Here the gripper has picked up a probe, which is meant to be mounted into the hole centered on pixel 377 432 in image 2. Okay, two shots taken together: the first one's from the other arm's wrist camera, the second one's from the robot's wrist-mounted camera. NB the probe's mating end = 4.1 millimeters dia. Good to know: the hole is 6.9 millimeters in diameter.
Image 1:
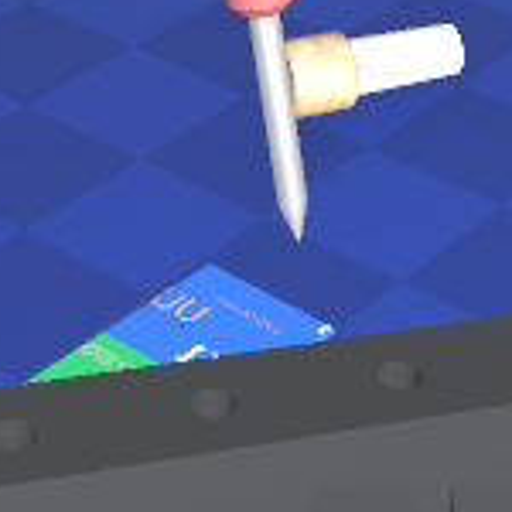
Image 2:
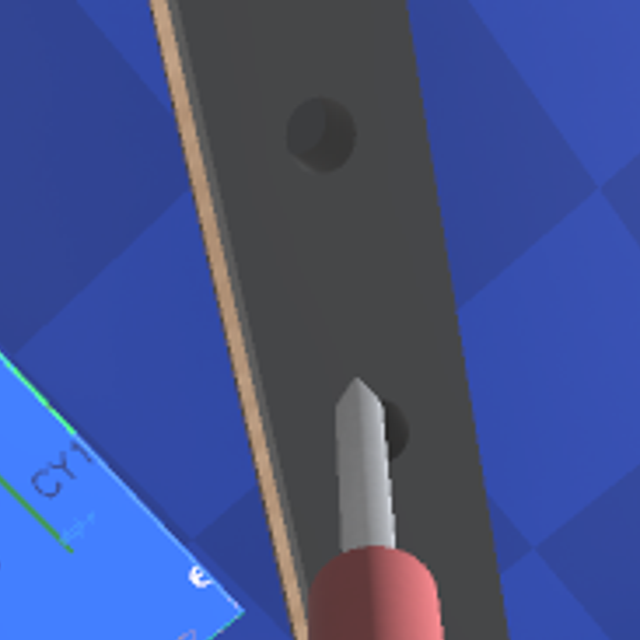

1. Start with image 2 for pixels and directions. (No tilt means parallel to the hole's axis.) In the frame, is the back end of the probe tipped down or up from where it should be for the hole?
down
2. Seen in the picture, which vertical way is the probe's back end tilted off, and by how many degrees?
Down, 14°
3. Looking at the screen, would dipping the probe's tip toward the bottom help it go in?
Yes
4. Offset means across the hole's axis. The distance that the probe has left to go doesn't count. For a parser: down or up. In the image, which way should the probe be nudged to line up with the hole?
down
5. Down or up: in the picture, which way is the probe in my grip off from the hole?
up
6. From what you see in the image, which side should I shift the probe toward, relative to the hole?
The right
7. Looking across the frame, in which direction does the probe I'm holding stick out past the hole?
To the left.
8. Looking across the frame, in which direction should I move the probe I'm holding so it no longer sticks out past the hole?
To the right.
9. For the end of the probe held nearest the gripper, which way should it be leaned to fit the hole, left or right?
right
